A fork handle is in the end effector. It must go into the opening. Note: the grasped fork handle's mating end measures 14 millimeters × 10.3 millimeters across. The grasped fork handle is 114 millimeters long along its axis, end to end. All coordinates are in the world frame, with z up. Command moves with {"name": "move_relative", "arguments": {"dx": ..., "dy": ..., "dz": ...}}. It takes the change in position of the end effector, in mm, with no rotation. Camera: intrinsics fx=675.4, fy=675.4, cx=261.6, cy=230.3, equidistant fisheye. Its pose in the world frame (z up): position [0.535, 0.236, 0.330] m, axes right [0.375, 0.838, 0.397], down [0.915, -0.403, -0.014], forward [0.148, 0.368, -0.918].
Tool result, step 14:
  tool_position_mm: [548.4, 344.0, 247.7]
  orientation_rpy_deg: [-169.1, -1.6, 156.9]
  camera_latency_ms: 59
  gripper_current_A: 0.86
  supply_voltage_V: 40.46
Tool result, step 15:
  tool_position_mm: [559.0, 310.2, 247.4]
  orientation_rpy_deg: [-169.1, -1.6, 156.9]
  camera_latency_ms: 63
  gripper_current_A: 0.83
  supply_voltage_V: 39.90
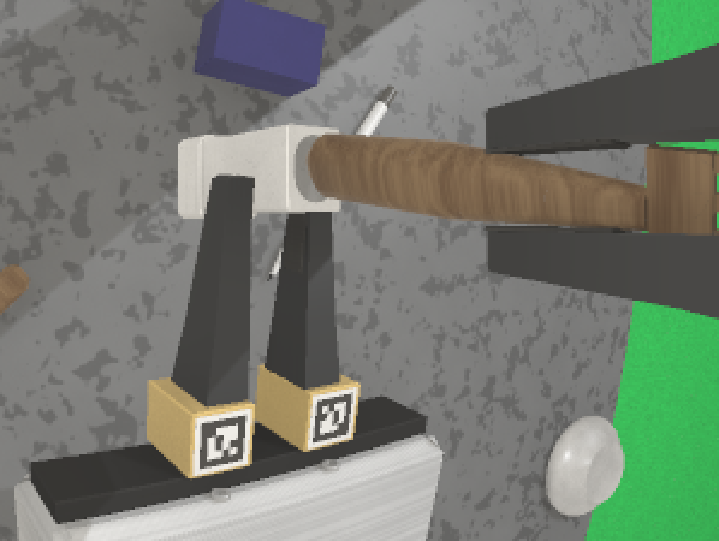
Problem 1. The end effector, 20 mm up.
{"name": "move_relative", "arguments": {"dx": 0.0, "dy": 0.0, "dz": 20.0}}
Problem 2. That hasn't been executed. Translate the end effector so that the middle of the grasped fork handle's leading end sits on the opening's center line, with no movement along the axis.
{"name": "move_relative", "arguments": {"dx": 1.2, "dy": 1.1, "dz": -0.3}}
